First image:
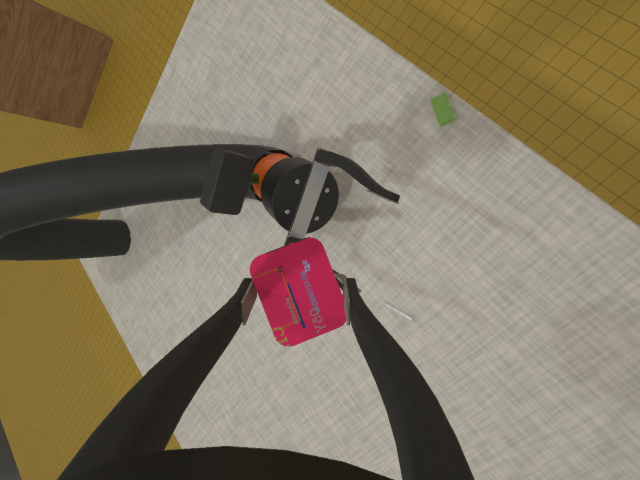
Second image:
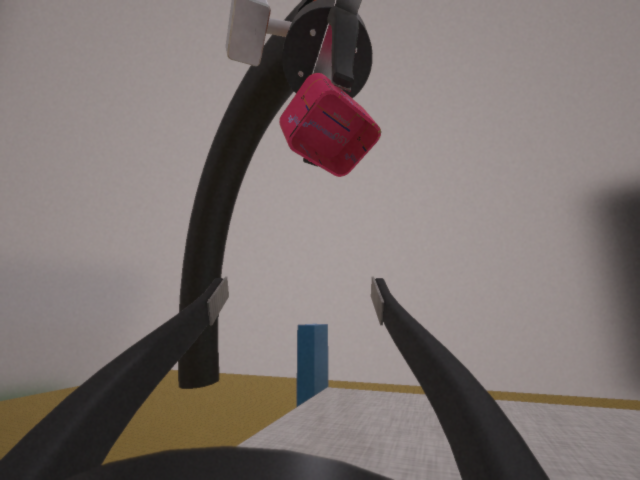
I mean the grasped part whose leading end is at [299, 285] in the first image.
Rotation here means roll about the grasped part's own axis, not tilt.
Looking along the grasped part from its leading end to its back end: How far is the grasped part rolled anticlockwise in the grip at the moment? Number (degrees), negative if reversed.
-21
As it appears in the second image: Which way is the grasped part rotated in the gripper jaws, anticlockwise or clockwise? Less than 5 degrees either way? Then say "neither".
clockwise
